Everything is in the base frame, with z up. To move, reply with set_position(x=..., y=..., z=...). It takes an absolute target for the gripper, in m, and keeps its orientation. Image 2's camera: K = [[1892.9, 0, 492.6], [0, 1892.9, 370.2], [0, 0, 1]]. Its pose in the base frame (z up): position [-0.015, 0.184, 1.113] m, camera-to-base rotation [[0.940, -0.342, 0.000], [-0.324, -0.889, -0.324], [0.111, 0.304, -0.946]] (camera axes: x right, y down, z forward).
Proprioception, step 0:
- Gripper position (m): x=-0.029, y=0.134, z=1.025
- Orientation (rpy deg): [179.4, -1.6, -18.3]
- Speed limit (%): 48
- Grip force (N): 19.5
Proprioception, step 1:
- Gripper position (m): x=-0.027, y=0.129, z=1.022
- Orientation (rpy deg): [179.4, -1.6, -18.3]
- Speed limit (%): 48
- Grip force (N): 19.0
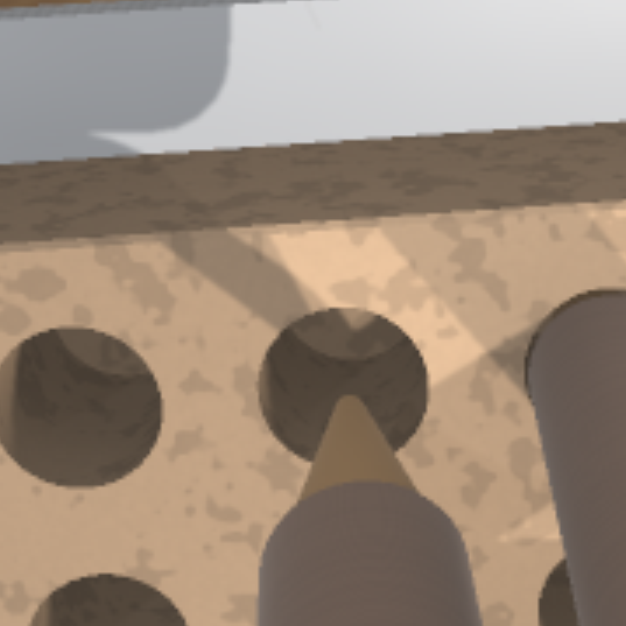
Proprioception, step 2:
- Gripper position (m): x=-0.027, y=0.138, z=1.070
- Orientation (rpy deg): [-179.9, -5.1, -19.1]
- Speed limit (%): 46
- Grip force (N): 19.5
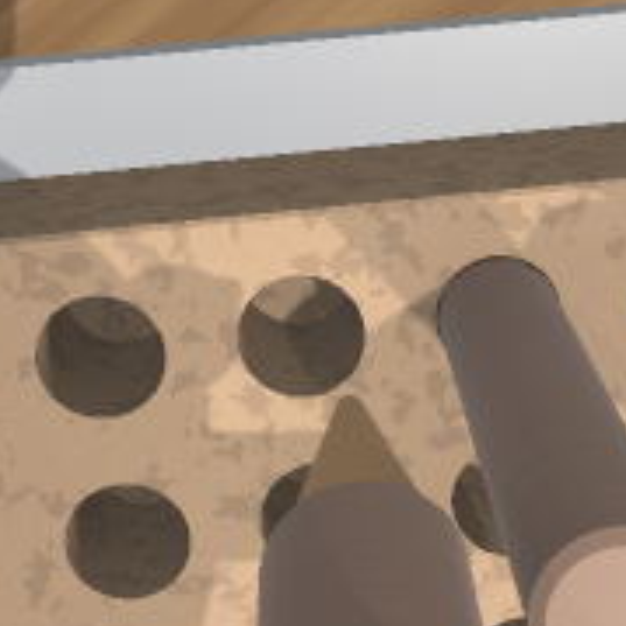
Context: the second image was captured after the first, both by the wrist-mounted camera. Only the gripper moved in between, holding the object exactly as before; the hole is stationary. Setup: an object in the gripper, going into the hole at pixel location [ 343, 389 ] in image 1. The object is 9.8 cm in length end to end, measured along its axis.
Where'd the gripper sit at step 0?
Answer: x=-0.029, y=0.134, z=1.025
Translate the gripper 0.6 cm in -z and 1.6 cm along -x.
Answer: set_position(x=-0.043, y=0.138, z=1.064)
